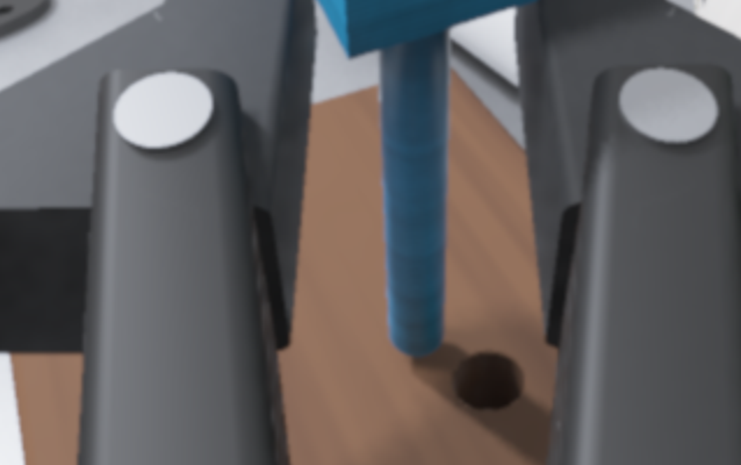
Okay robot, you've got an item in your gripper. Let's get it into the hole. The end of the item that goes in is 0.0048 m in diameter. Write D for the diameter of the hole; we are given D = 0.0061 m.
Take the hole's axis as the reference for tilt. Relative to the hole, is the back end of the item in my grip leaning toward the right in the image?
Yes
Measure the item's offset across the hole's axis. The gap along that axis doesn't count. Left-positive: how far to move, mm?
-5.7 mm
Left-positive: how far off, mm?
5.7 mm
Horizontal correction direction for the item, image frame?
right
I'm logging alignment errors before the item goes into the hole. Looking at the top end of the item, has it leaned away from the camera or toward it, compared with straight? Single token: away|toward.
toward
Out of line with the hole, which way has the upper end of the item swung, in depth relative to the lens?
Toward the lens
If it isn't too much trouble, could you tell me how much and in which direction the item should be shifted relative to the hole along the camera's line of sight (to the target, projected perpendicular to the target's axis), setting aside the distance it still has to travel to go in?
3.7 mm toward the camera
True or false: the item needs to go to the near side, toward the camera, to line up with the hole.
True
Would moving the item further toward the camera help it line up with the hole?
Yes
